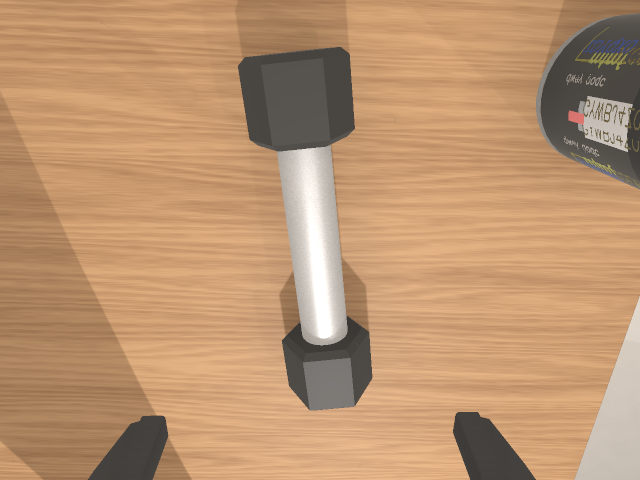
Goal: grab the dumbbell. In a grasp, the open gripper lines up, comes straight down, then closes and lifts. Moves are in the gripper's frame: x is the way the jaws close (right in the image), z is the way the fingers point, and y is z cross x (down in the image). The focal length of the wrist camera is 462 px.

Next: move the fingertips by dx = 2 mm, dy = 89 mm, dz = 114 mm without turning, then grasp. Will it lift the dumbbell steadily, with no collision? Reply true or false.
false

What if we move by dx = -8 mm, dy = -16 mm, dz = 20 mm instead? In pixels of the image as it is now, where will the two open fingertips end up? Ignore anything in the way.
(153, 328) and (413, 326)
